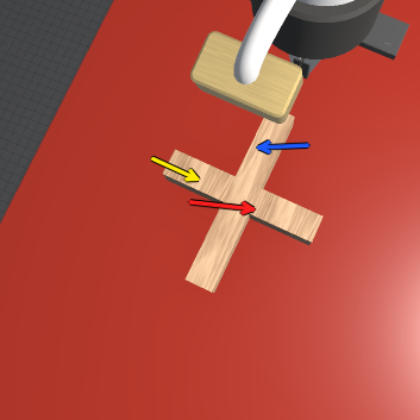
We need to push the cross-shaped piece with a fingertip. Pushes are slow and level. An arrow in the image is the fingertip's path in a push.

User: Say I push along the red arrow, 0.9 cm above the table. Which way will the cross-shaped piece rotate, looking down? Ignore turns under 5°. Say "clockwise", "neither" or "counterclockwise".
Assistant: counterclockwise
